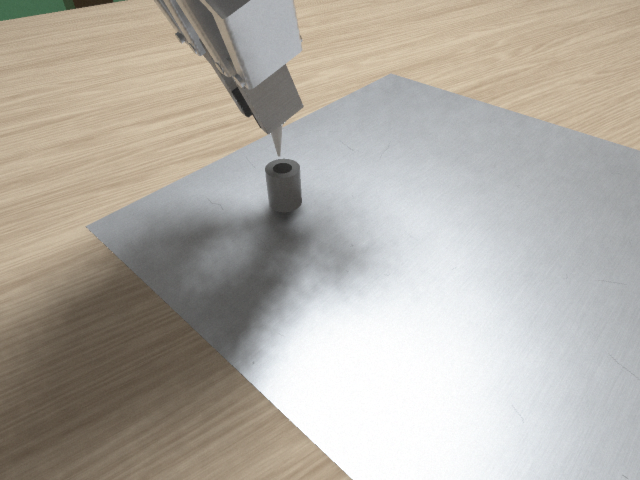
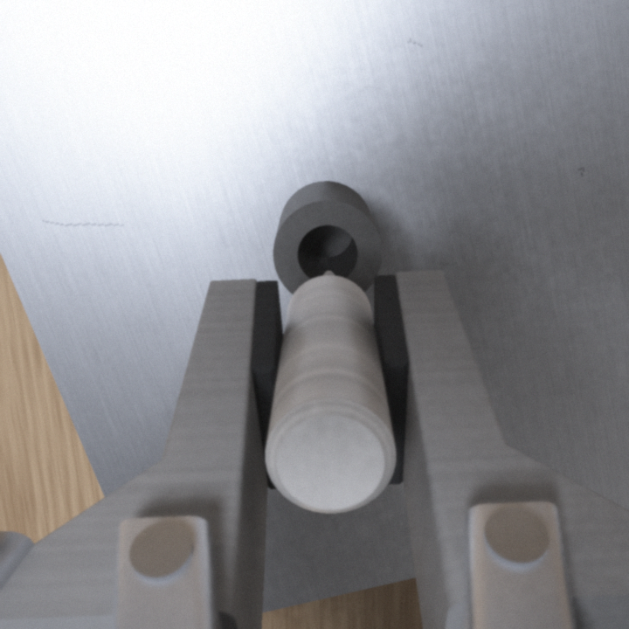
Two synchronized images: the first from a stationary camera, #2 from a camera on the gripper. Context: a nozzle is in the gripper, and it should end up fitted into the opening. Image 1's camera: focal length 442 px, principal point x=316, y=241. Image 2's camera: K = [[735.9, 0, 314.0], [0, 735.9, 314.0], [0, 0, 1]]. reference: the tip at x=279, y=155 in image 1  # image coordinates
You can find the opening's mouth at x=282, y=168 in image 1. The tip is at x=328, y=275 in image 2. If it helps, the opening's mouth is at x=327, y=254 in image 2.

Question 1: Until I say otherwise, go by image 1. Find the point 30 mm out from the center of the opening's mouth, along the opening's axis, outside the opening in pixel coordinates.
x=277, y=111
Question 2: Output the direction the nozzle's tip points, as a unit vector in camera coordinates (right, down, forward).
[0.04, 0.74, 0.67]
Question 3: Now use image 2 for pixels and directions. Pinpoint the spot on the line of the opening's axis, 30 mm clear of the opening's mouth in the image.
x=331, y=314
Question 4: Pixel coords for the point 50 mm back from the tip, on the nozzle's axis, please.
x=330, y=438
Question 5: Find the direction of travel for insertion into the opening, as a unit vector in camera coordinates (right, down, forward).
[0.00, -0.32, 0.95]
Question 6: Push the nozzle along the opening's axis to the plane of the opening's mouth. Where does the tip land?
x=328, y=262
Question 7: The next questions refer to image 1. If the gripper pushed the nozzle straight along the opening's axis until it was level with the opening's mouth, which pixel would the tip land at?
x=280, y=169
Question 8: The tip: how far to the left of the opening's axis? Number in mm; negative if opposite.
1.1
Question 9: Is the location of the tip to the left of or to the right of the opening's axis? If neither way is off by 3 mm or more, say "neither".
neither
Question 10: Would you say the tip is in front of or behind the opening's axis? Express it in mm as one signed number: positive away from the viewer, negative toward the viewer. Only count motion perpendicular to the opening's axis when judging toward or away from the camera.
-0.6
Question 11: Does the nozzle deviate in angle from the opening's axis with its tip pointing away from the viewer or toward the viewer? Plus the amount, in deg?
0°
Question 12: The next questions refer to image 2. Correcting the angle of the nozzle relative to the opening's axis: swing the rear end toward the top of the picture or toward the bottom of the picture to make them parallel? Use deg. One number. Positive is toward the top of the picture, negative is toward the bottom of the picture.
1
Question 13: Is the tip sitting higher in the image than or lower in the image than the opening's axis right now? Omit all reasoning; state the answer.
lower
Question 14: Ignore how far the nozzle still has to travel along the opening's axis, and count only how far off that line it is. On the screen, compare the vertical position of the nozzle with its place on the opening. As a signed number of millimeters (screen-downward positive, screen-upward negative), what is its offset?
+1.3 mm
